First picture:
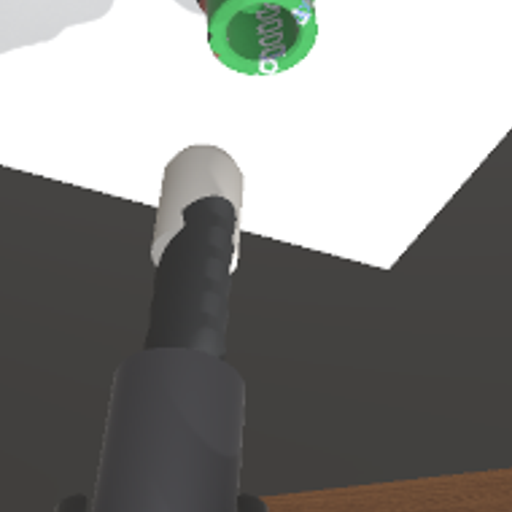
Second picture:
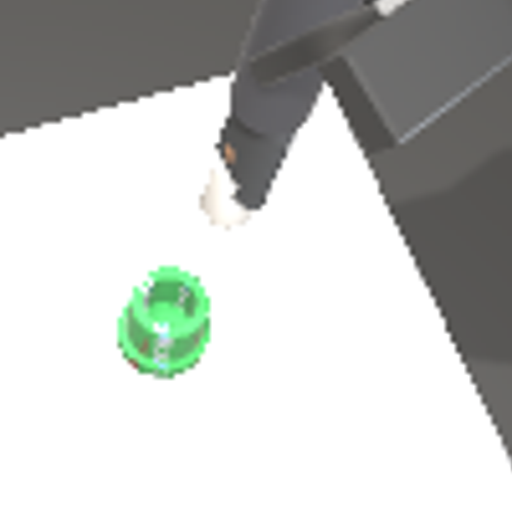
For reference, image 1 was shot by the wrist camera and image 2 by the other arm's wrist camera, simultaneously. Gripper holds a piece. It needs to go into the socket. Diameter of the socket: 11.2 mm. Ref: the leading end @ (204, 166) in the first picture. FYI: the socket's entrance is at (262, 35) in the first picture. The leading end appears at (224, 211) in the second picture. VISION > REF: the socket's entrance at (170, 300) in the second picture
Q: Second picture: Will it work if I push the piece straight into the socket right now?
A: No. Tilt the piece's tail end 4 degrees to the left and 5 degrees nearer to the camera, pivoting on its leading end. Shift the piece 5.8 mm to the left and 7.8 mm nearer to the camera. Then guide it straight in.
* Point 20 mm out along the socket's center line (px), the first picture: (271, 123)
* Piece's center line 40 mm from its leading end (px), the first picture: (174, 424)
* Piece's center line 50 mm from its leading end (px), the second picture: (293, 43)
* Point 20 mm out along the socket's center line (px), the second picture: (181, 258)
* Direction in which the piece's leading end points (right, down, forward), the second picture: [-0.04, 0.45, 0.89]
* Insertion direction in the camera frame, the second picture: [0.05, 0.39, 0.92]
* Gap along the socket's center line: 28.8 mm
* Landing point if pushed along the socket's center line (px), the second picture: (205, 276)
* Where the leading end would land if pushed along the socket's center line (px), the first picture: (199, 33)
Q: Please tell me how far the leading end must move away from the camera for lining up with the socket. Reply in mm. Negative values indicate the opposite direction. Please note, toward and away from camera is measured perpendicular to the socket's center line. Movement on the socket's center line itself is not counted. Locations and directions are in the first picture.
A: 1.3
